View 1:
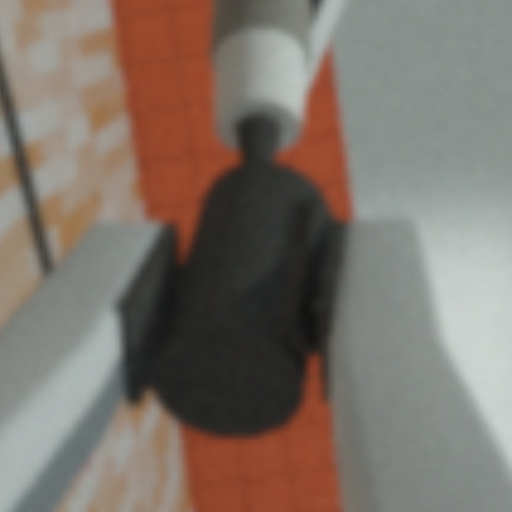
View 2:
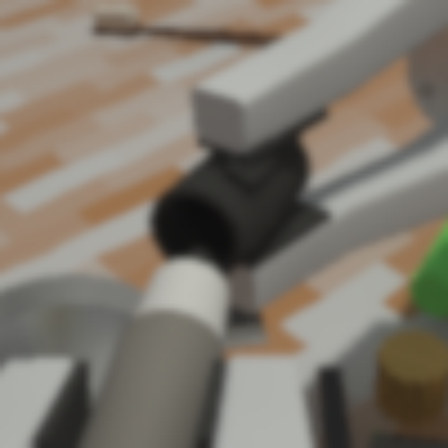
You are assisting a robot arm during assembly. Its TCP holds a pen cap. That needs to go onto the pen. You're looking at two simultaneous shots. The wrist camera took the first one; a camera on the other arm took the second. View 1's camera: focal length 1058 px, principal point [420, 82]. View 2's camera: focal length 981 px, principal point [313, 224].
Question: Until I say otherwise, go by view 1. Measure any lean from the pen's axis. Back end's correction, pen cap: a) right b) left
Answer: a

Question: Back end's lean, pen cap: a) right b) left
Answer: b

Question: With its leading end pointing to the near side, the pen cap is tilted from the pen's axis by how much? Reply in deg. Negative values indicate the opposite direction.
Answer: -16

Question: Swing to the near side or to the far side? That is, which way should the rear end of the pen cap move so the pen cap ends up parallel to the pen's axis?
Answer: Far side
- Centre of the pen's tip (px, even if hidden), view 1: [257, 177]
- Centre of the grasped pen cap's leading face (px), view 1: [267, 211]
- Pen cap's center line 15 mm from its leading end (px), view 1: [249, 291]
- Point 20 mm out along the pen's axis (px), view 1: [253, 311]
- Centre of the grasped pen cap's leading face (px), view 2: [194, 235]
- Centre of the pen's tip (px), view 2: [199, 258]
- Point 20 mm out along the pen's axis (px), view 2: [219, 191]
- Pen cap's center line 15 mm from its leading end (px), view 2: [234, 196]
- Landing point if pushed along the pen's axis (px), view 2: [189, 252]
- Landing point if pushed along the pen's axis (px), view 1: [267, 183]
